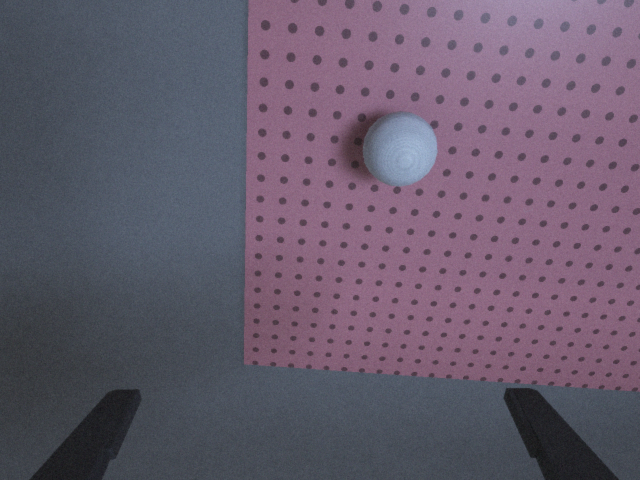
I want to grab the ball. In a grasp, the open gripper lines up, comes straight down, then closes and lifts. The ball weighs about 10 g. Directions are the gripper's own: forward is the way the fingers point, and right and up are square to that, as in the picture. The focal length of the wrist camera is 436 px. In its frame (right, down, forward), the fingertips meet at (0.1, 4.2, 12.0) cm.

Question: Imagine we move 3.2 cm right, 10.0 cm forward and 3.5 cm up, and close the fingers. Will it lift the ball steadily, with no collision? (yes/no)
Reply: yes
